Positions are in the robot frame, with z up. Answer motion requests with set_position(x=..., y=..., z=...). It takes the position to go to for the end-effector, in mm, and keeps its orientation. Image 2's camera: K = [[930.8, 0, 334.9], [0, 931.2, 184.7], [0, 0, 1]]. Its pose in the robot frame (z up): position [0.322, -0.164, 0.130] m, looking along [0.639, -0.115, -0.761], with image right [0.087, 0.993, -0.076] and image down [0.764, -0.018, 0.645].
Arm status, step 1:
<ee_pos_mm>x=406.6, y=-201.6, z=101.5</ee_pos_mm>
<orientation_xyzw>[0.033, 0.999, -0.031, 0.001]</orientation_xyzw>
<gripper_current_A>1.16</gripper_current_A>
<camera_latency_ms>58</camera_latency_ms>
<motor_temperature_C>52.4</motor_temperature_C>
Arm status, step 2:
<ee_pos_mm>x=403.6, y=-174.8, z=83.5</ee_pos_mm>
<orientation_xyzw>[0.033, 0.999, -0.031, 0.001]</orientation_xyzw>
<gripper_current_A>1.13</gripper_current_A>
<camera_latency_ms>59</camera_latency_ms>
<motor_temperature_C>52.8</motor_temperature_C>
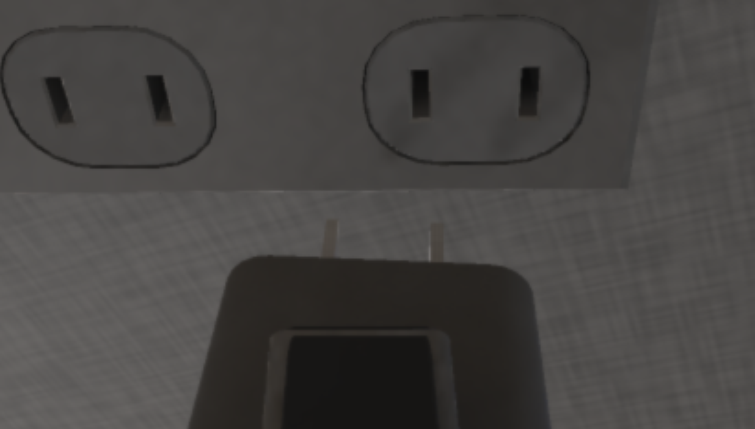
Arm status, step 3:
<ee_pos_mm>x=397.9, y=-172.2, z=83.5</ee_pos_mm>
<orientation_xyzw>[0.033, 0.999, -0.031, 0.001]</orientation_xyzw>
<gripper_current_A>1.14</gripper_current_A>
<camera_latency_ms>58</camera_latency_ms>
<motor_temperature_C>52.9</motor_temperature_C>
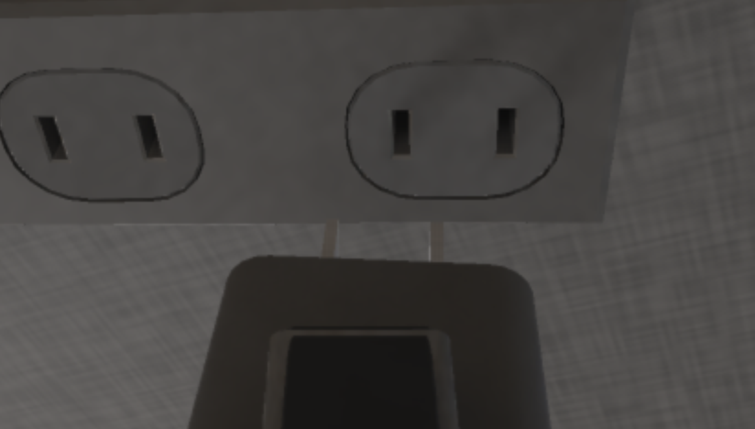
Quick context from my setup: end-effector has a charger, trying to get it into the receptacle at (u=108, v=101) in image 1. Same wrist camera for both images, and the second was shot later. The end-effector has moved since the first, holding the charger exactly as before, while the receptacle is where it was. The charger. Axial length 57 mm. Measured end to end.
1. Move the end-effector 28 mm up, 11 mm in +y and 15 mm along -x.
set_position(x=382.9, y=-161.2, z=111.5)
